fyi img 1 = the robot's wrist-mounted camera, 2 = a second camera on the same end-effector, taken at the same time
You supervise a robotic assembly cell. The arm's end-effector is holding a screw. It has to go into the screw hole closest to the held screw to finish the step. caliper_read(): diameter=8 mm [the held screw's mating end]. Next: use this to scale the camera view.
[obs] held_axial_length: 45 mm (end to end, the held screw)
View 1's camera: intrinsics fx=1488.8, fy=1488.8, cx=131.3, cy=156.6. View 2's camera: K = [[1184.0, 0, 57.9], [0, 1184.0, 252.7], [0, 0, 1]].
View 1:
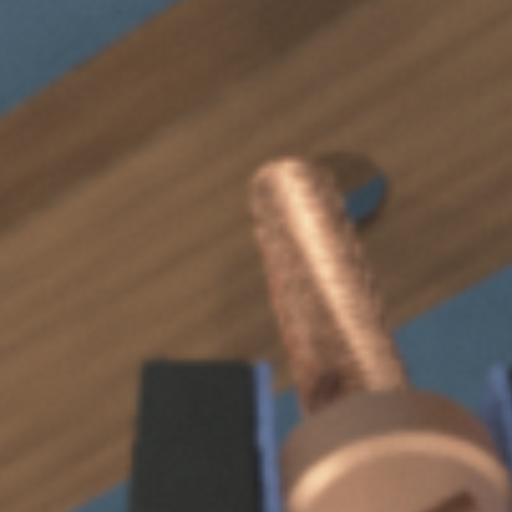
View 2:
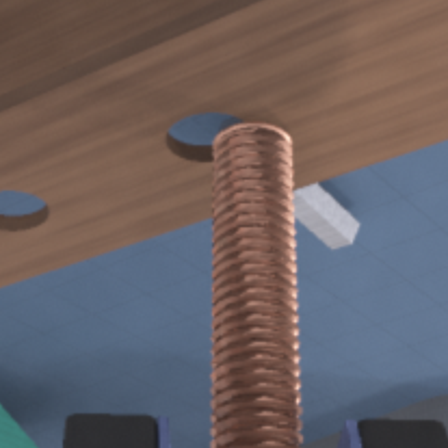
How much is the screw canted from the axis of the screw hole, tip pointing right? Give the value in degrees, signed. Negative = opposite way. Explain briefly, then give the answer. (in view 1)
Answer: Tip at [291, 194]
30 mm back along its center line: [356, 397]
If it were straight, that would be at [332, 397]
The difference has a component of 23.1 px right
At about 14.21 px/mm, that's 23.1 / 14.21 = 1.6 mm
Its tail end leans asin(1.6 / 30) = 3° that way, so its tip points left
Answer: -3
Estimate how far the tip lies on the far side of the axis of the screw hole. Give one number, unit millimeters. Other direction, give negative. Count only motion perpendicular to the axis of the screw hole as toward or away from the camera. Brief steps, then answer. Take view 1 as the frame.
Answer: View 1: tip at [291, 194], screw hole at [340, 194]
View 2: tip at [252, 142], screw hole at [208, 138]
Let g be the gap along the axis, d the offset away from view 1's camera, and s the offset to the right in view 1
s ≈ -4.2 mm
In view 1 it looks -1.1 mm out along the axis: 0.49 g + 0.87 d + 0.03 s = -1.1
In view 2 it looks 0.8 mm out along the axis: 0.82 g - 0.57 d + 0.06 s = 0.8
Solving: g = 0.4 mm, d = -1.3 mm
Answer: -1.3
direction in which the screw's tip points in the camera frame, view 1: [-0.06, -0.46, 0.89]
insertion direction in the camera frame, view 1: [0.00, -0.46, 0.89]
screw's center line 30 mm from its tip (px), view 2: [256, 425]
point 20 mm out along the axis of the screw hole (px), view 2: [219, 318]
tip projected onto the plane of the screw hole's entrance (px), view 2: [251, 139]
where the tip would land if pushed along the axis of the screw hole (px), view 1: [291, 192]
